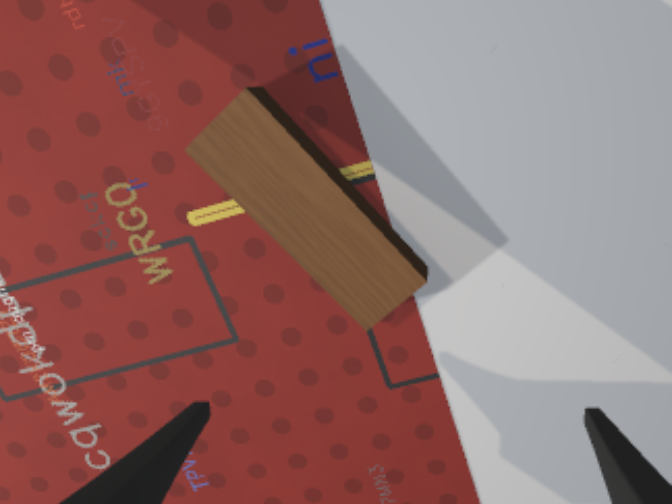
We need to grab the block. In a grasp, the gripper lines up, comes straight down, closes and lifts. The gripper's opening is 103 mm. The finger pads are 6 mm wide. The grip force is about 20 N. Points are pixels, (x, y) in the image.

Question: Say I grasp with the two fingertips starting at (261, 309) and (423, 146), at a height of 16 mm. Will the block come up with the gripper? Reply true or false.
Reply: true
